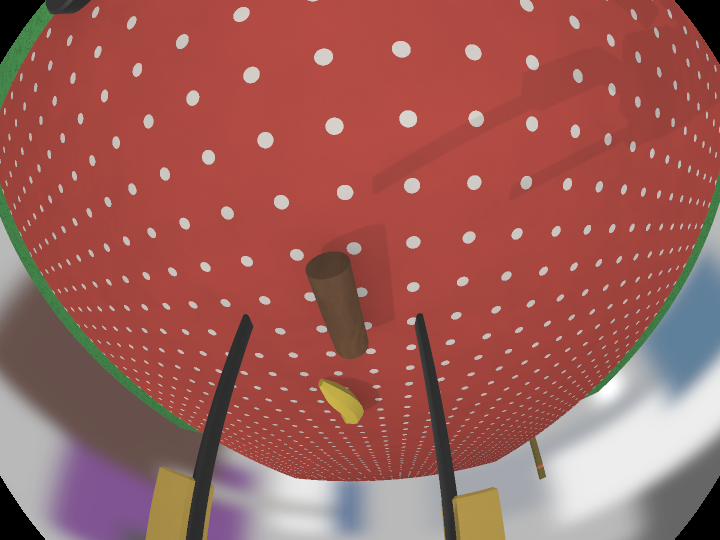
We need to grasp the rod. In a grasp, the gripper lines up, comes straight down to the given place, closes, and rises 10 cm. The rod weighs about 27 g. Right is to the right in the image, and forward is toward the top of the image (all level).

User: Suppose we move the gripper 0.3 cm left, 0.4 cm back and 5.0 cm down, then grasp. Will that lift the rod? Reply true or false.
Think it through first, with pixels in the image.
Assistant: Open fingertips: [272, 264] and [395, 262]
Their height above the table: 0.8 cm
Way in: clear.
The fingers overlap it by 1.9 cm from their tips.
Width at the pads: 2.7 cm
Once gripped, the pads press on it head-on.
Weight: about 27 g
Center of mass: [341, 311], 3.8 cm horizontally from the middle of where it's gripped
The pads can hold that.
Answer: true
